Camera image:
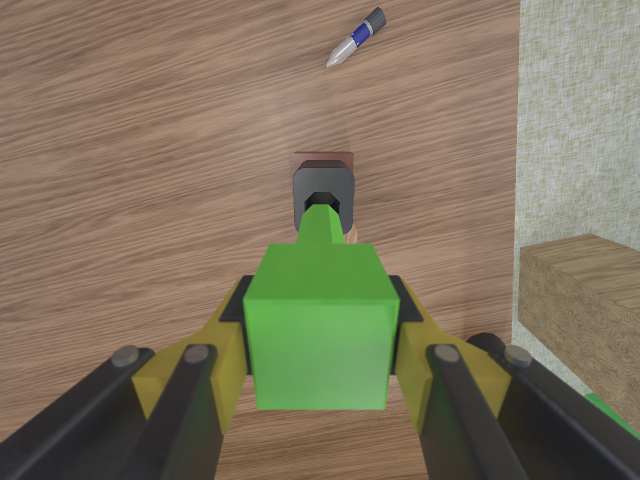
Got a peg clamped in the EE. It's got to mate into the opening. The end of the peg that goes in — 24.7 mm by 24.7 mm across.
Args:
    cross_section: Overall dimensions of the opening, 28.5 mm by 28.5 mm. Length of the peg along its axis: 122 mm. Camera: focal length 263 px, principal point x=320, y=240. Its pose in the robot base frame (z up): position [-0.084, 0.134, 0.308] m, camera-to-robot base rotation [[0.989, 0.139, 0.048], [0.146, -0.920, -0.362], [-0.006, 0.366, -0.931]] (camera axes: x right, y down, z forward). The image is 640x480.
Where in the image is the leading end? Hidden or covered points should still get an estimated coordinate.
x=320, y=221
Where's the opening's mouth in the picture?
x=322, y=209
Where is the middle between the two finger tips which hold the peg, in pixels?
x=320, y=300
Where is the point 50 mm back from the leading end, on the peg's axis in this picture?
x=320, y=251
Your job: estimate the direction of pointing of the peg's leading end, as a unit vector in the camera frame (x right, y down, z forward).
[0.00, -0.37, 0.93]
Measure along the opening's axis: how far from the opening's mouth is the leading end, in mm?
Unclear from nearly end-on: roughly 29 to 52 mm. A side view would help.
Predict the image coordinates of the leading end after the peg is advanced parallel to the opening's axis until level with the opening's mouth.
x=320, y=209
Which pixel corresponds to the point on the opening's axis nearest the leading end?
x=322, y=221
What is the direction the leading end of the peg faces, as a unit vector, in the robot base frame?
[-0.01, 0.00, -1.00]
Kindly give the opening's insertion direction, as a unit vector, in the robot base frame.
[0.00, 0.00, -1.00]
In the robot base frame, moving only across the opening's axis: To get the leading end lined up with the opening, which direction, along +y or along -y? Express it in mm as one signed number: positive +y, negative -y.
0
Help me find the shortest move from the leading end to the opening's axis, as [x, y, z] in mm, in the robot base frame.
[1.0, 0.5, 0.0]
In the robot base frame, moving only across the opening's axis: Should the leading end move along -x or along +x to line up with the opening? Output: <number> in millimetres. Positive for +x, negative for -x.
+1
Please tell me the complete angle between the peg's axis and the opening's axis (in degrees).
0°
